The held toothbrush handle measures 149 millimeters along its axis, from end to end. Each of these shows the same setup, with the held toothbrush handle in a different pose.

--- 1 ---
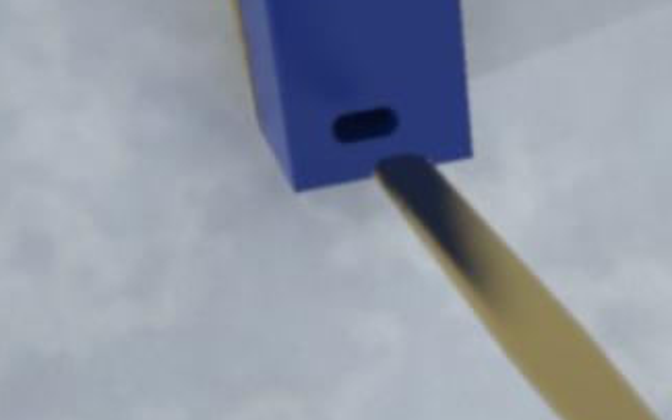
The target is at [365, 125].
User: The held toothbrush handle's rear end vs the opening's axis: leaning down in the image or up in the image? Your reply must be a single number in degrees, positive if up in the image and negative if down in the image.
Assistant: 0
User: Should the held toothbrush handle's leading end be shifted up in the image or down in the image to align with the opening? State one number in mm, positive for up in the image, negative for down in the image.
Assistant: 0.0
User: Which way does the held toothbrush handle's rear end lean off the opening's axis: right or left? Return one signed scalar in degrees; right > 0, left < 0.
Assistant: 0
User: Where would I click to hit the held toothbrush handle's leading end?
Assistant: [395, 160]
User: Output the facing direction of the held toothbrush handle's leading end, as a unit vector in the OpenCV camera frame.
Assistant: [-0.33, -0.36, 0.87]

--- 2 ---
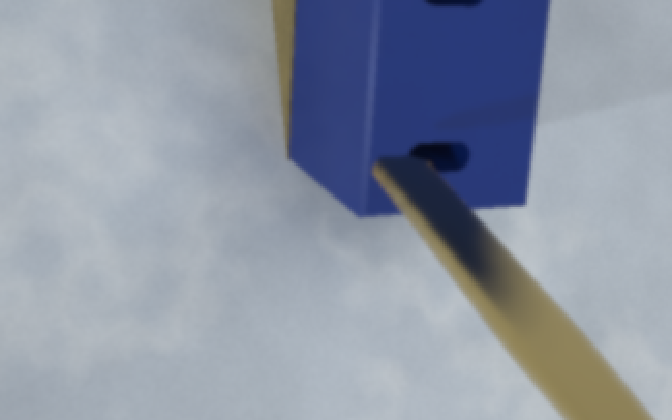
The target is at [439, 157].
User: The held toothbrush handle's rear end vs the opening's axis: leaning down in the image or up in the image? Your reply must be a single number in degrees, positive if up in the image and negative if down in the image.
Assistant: -2
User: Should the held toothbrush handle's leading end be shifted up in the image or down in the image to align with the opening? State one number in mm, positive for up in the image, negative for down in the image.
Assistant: -4.1
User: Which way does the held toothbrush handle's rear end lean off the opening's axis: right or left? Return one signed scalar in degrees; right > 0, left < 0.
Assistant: -8
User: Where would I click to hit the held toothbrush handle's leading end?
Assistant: [395, 160]
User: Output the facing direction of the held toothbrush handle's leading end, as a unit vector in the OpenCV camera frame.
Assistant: [-0.33, -0.36, 0.87]

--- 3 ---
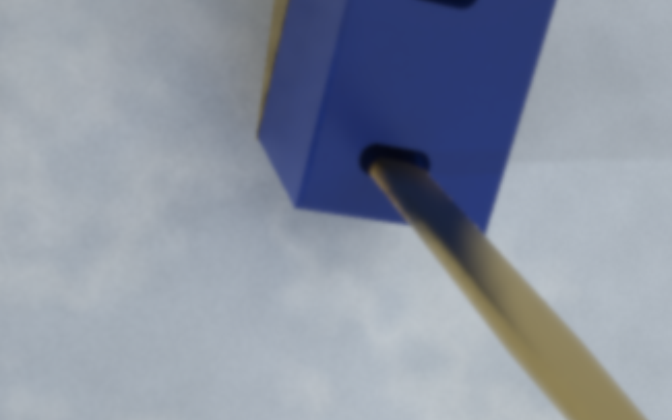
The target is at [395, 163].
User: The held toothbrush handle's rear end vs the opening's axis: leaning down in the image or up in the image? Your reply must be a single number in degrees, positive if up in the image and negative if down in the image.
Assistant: 0
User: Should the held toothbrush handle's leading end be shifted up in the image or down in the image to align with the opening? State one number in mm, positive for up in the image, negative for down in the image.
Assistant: 0.3
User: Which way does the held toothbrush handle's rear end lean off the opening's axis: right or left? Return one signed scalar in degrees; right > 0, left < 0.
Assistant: 0
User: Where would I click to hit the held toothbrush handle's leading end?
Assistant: [392, 165]
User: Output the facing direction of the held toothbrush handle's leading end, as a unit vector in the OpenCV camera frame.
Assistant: [-0.33, -0.35, 0.87]
